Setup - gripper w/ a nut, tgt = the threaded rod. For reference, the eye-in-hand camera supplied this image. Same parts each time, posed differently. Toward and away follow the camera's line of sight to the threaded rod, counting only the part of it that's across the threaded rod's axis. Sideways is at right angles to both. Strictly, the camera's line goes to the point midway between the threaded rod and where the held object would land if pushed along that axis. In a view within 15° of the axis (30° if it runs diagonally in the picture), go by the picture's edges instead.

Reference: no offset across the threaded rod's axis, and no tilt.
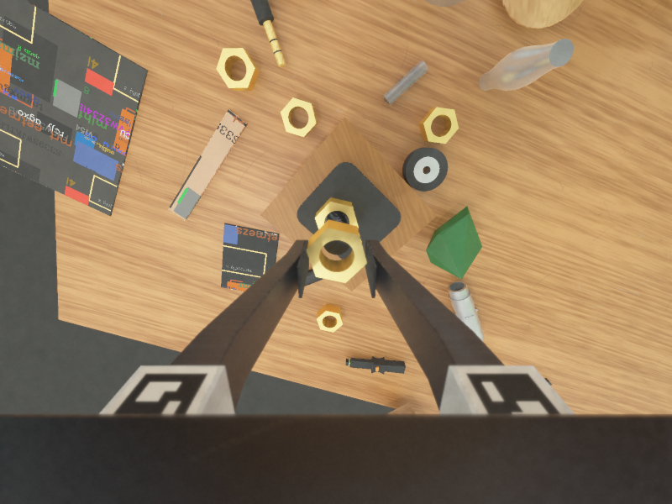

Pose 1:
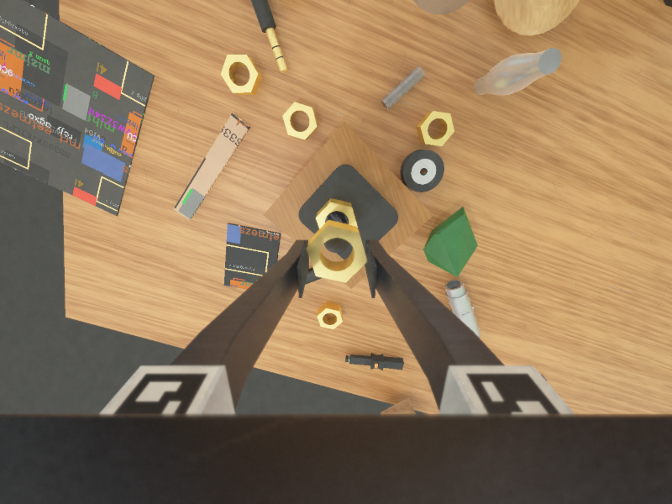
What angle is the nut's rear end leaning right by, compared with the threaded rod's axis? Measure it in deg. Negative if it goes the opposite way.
1
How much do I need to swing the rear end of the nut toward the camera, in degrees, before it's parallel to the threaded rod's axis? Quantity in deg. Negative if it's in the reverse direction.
-6
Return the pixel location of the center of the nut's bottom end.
(336, 246)
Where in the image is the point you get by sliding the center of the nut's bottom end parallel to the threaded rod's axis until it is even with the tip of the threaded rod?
(336, 238)

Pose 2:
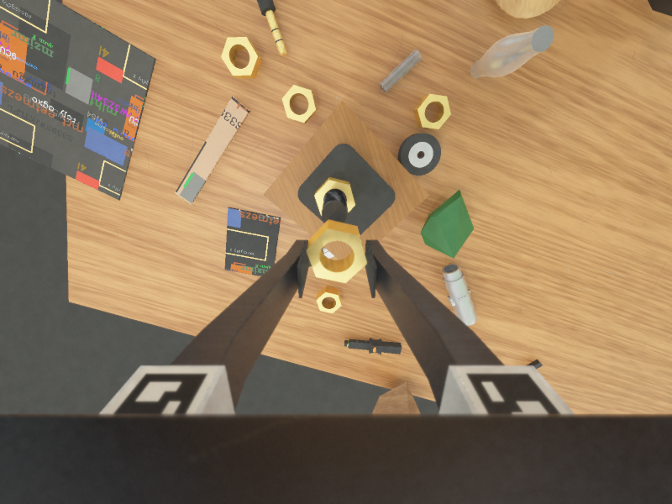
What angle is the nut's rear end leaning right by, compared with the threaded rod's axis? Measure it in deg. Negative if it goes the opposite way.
0
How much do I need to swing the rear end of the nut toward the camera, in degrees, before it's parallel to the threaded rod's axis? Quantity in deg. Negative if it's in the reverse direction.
1
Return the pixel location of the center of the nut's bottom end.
(336, 245)
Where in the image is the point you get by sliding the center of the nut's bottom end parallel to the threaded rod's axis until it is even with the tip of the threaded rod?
(336, 230)

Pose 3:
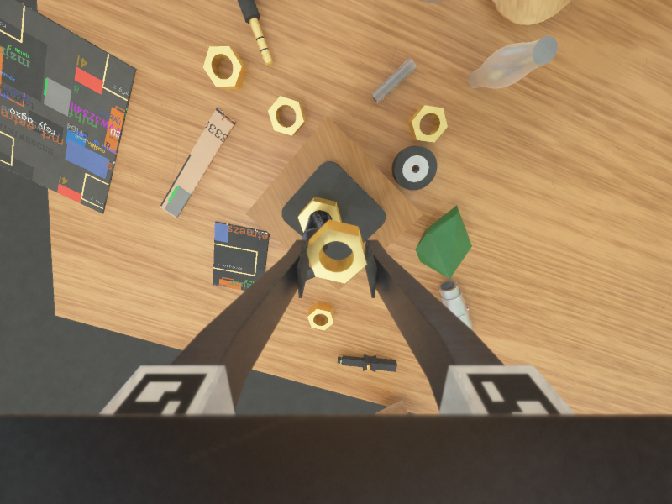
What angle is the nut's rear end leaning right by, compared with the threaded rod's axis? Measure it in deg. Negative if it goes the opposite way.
-2
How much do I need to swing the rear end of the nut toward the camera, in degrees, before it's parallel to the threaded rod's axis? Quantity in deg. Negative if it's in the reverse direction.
2
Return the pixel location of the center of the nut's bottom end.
(337, 245)
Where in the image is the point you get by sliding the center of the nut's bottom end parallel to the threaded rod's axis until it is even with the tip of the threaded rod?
(337, 241)

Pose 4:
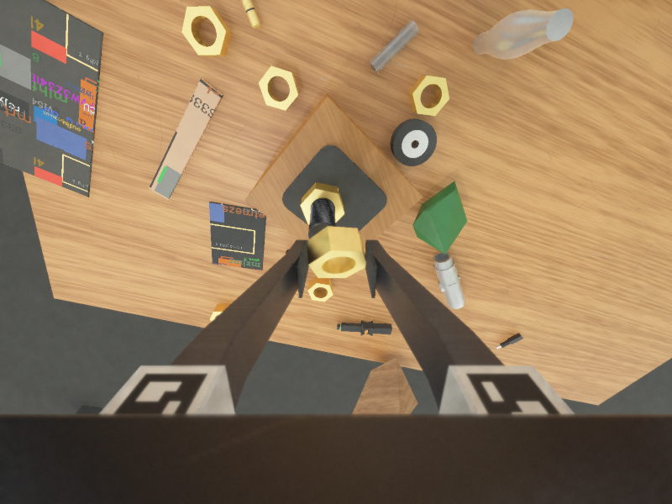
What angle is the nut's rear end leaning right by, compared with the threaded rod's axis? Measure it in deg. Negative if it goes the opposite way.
5
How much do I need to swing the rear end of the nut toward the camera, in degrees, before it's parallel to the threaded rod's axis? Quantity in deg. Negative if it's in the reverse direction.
25
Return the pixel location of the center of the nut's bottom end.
(335, 242)
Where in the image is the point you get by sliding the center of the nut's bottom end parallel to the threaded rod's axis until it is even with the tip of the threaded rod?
(334, 231)

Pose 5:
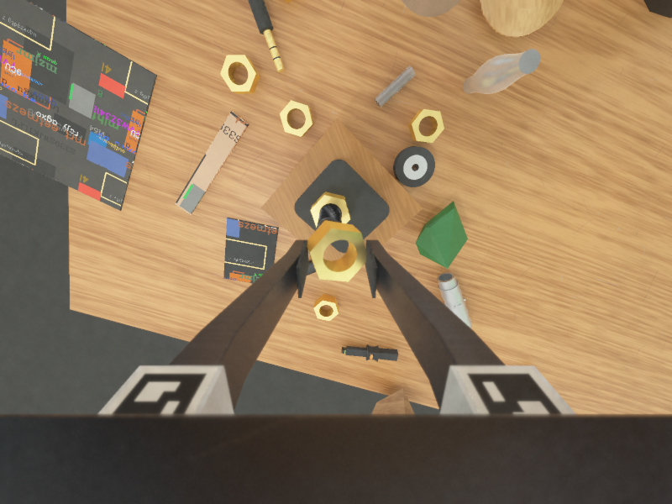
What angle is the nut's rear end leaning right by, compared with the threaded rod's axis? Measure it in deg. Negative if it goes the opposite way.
15
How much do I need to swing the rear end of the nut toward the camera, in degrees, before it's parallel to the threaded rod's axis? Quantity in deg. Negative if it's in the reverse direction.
-1
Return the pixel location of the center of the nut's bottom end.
(333, 246)
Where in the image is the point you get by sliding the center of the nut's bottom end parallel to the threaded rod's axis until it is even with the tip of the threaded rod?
(333, 230)

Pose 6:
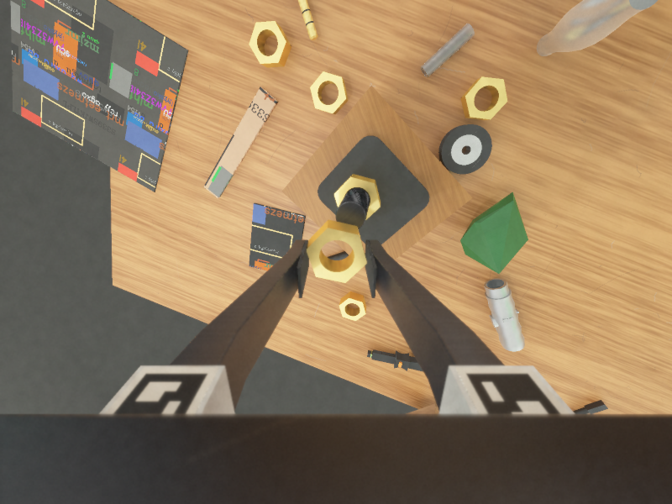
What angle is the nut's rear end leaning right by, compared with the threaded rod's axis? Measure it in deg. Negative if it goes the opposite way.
8
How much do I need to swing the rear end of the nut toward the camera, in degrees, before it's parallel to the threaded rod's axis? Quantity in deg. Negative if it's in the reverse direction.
-4
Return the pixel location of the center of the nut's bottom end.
(336, 245)
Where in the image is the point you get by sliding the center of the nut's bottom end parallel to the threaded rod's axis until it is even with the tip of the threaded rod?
(337, 244)

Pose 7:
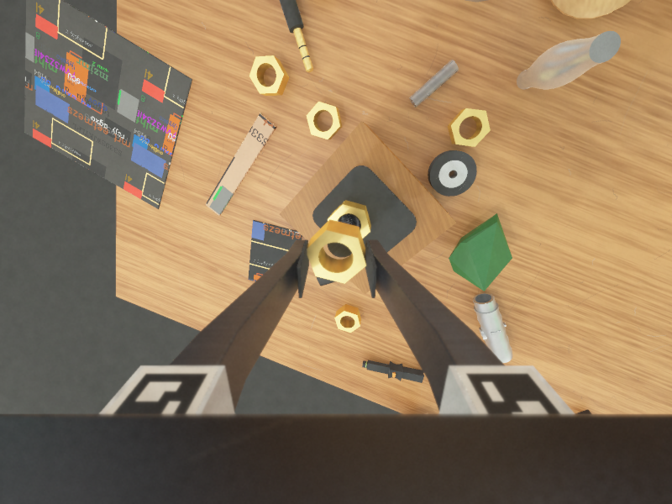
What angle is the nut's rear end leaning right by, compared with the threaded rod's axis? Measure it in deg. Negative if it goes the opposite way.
5
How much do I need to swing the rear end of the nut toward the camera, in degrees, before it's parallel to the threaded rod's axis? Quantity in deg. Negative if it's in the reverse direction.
3
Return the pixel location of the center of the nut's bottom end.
(338, 245)
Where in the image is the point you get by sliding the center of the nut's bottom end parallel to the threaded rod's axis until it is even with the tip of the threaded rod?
(340, 240)
